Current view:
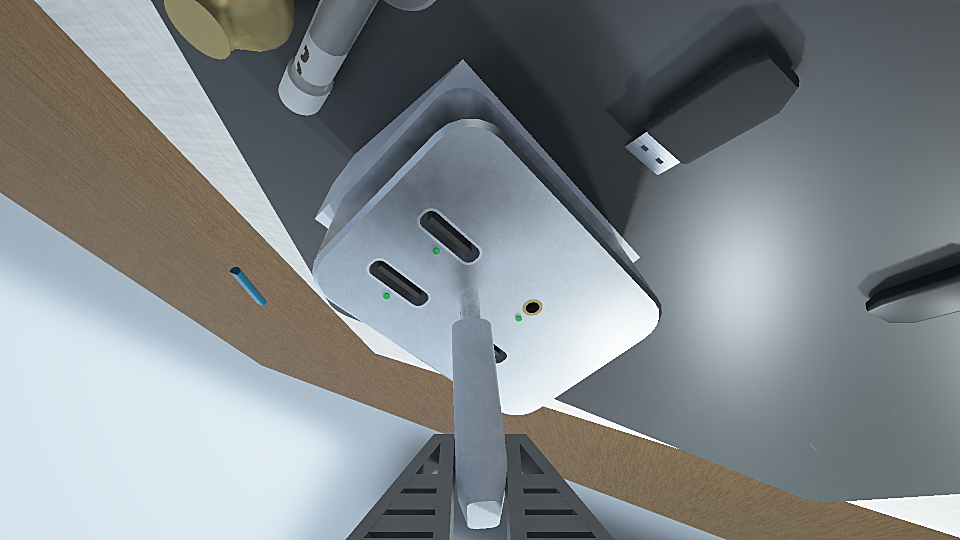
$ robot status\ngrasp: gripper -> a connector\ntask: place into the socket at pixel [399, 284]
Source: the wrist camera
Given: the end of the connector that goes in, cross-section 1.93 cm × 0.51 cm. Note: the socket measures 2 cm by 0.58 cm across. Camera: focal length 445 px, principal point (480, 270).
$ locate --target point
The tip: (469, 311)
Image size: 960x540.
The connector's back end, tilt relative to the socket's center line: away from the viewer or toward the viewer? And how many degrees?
away, 9°

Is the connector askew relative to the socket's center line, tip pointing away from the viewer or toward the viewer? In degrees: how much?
toward, 9°

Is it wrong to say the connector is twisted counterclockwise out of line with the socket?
Yes

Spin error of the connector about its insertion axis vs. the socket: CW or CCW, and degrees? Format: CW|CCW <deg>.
CW 43

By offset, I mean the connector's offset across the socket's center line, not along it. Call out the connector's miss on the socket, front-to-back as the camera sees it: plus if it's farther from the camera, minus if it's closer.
+2 mm

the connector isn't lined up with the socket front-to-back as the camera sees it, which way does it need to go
forward, toward the camera

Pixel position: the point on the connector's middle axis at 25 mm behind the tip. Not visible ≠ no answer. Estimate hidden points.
(474, 390)

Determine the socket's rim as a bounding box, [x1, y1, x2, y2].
[369, 260, 428, 305]

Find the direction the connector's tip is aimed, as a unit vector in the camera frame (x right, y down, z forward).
[-0.07, -0.67, 0.74]

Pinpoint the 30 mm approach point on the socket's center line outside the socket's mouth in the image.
(390, 357)

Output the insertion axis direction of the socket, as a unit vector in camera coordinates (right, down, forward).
[-0.08, -0.54, 0.84]

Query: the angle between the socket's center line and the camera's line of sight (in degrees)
35°

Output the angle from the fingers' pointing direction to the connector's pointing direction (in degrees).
6°

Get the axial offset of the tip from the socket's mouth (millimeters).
10 mm

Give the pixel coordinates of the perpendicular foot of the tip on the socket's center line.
(396, 305)

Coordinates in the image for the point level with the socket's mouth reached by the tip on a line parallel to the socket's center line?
(467, 290)

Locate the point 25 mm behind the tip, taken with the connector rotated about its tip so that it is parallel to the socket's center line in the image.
(476, 379)
